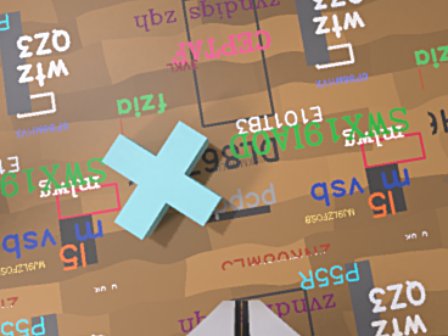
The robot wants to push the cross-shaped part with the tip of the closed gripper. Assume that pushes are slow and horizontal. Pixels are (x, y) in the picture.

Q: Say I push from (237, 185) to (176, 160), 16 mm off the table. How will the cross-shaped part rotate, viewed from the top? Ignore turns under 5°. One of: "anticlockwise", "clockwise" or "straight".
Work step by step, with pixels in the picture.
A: In the picture, it goes mostly left.
The center of mass is at (164, 180).
The push's line passes above the center of mass.
Pushing left, above the center of mass, turns it counterclockwise.
Answer: anticlockwise
